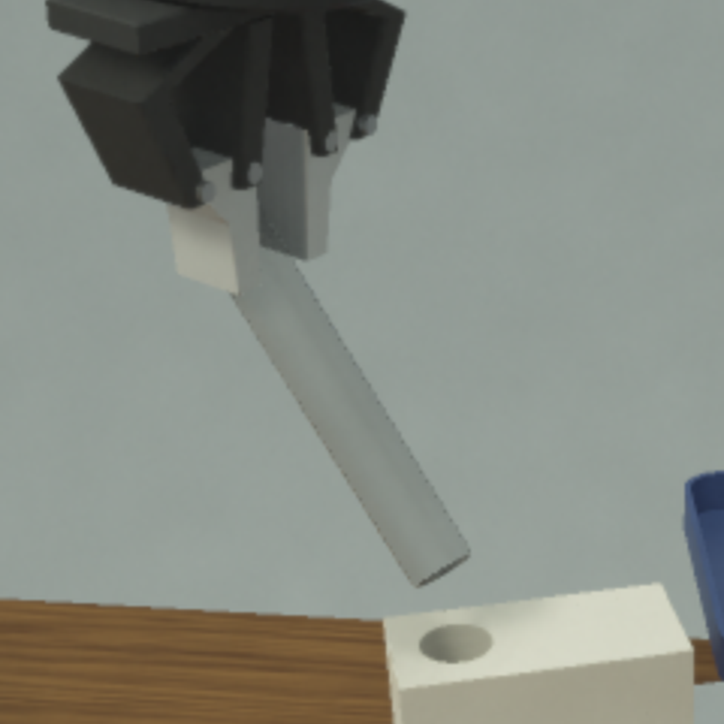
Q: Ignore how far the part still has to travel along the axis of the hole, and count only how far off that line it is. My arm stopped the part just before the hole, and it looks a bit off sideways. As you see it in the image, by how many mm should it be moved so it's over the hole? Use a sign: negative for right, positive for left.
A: -1.6 mm
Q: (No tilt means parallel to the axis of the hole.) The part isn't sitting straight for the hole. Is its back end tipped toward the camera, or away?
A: Away
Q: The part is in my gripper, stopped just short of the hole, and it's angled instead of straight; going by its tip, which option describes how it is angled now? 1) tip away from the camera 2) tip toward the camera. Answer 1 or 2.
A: 2
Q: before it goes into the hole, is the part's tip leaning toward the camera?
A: yes
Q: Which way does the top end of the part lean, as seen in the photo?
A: Left
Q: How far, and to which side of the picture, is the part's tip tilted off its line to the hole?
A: 27° to the right
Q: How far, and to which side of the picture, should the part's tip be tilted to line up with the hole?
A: 27° to the left
